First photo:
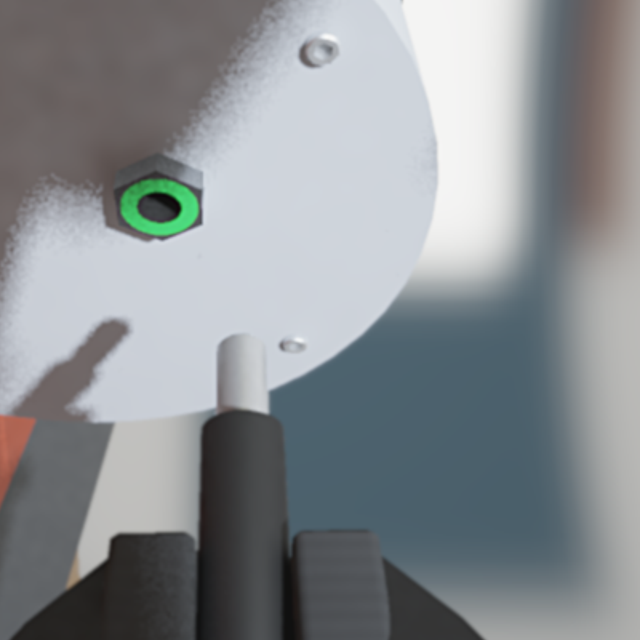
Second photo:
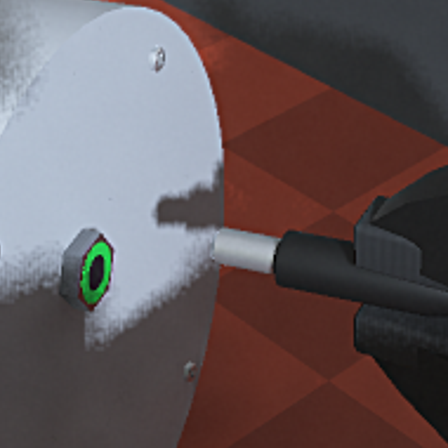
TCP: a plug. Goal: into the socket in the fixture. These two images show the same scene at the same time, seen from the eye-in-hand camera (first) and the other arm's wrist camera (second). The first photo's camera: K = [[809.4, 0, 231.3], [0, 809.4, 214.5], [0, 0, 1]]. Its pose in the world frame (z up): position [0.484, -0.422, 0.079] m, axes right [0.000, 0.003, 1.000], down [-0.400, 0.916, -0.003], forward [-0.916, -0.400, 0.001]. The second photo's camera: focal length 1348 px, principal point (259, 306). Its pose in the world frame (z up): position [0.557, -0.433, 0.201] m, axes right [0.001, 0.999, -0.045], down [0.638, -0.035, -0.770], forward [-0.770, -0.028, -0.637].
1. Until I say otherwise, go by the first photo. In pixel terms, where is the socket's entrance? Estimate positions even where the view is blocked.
(159, 207)

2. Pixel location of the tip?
(241, 343)

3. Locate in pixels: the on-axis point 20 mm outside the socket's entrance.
(148, 332)

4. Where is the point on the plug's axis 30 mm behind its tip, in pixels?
(244, 631)

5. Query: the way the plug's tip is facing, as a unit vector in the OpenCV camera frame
[0.00, -0.71, 0.70]

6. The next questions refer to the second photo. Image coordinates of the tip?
(215, 244)

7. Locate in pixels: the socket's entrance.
(96, 272)

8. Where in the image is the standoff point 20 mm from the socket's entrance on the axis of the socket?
(212, 297)

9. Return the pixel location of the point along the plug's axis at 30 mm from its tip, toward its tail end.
(409, 282)

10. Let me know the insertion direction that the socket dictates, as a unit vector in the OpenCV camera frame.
[-0.93, -0.20, 0.30]

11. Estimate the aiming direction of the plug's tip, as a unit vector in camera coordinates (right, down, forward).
[-0.93, -0.20, 0.30]

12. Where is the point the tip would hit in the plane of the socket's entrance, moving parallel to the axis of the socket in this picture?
(88, 219)

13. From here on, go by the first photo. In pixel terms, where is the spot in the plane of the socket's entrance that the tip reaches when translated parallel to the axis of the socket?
(239, 208)
